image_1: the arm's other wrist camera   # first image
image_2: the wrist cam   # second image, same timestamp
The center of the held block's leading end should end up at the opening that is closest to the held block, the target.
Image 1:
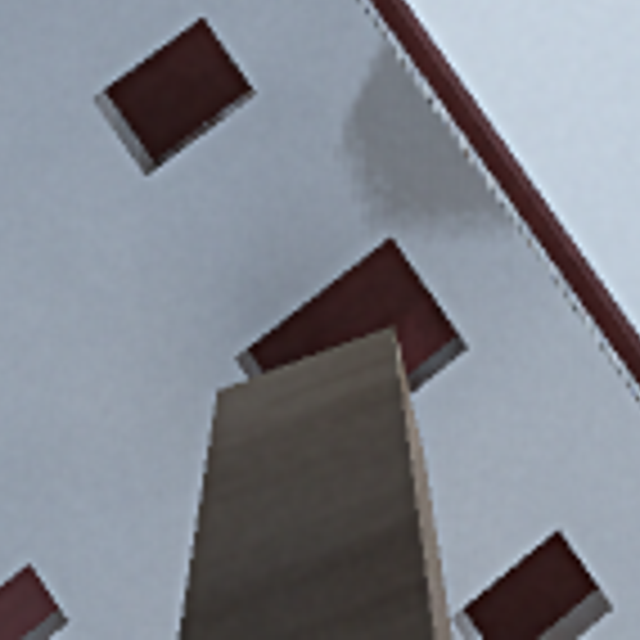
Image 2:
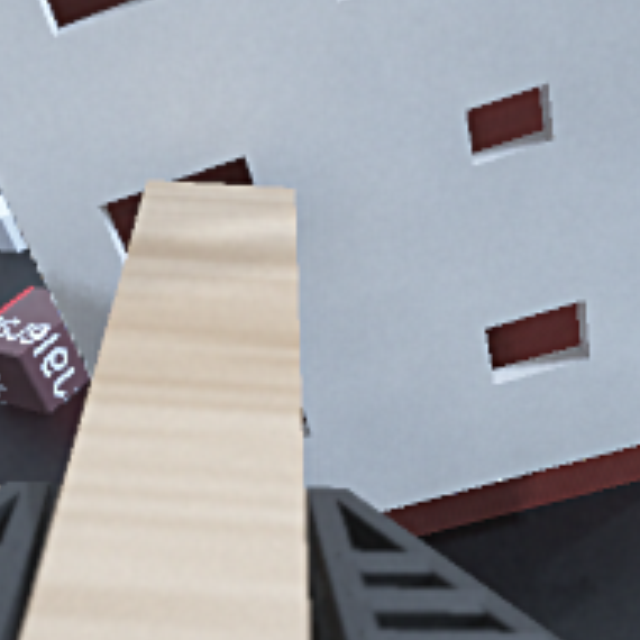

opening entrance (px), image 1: (352, 353)
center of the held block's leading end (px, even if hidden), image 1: (321, 419)
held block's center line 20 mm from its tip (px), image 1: (322, 531)
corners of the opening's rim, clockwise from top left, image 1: (234, 358), (391, 236), (469, 348), (313, 473)
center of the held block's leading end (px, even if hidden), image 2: (218, 229)
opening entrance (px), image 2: (189, 231)
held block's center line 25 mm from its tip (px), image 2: (208, 323)
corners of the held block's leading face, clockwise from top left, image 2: (152, 183), (289, 190), (281, 273), (152, 266)
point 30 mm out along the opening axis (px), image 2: (190, 331)
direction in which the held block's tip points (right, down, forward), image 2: [0.07, -0.65, 0.76]
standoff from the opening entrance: 0.58 cm
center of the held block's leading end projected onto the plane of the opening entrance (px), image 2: (217, 213)
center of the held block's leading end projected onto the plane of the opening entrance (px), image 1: (324, 388)
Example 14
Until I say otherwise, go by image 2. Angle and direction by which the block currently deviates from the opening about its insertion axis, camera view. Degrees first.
21° clockwise
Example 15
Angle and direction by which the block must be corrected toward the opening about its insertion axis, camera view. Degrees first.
21° counterclockwise
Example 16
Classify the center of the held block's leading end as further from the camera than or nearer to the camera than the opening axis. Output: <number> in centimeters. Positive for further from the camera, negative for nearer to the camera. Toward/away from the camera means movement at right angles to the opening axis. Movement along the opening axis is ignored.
-0.25
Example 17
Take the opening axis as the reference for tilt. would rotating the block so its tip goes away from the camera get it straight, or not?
yes
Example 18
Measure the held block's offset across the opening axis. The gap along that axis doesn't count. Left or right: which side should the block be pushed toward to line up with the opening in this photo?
left
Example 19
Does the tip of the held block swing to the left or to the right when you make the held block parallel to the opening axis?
left
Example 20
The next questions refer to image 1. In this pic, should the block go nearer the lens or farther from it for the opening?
Nearer
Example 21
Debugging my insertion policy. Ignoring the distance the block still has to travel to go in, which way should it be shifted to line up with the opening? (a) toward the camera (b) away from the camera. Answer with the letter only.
a
